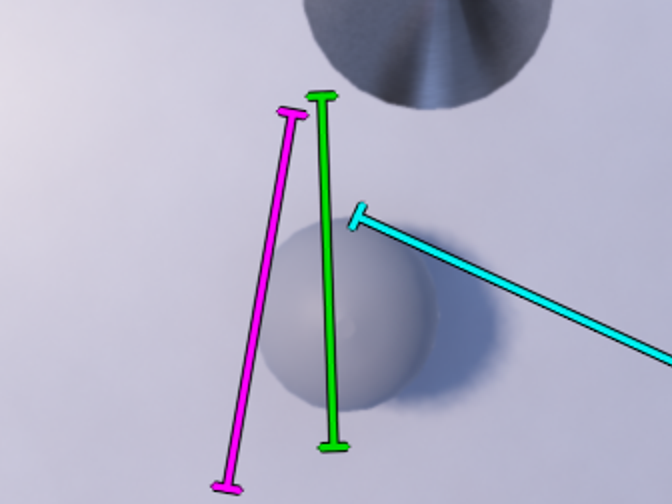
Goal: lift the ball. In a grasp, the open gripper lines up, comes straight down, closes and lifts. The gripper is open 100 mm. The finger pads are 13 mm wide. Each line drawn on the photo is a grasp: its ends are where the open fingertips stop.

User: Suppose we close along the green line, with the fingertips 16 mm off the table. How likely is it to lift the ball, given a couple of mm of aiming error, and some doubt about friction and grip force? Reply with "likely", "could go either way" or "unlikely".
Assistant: likely
